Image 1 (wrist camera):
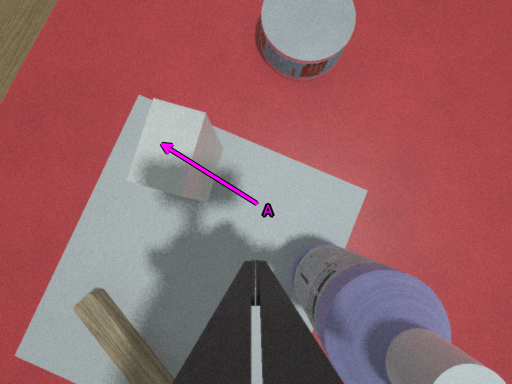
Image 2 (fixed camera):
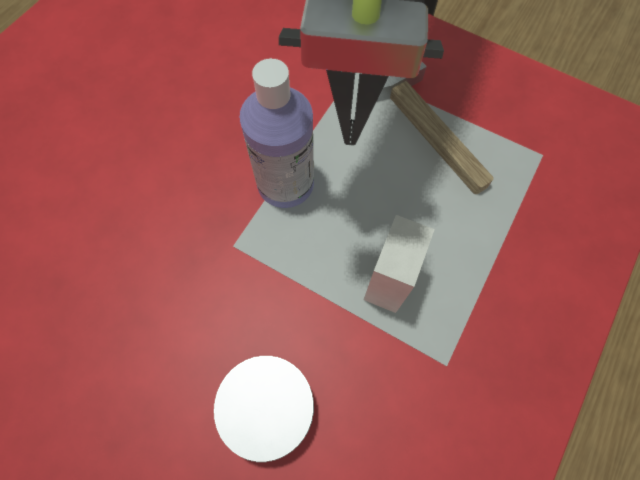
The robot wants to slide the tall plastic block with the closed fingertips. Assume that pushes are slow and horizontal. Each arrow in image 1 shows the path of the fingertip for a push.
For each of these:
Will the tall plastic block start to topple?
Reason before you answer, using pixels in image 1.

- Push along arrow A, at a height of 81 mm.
Center of mass: (186, 161)
Path: (256, 203) to (162, 144)
The push is 81 mm up, and the edge of the base is 19 mm past the center of mass.
Tipping takes table friction over about 0.2, and most tables have more.
Answer: Yes
